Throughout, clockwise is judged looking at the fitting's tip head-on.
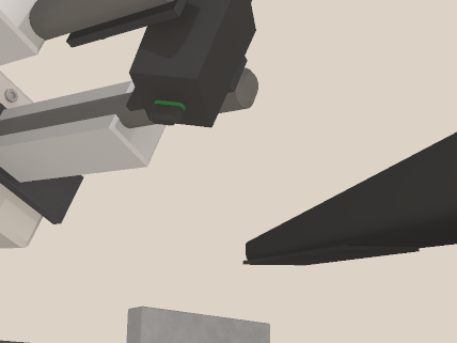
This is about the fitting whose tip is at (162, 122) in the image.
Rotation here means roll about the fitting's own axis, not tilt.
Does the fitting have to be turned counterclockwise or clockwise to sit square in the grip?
Counterclockwise
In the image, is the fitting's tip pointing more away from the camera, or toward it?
Toward
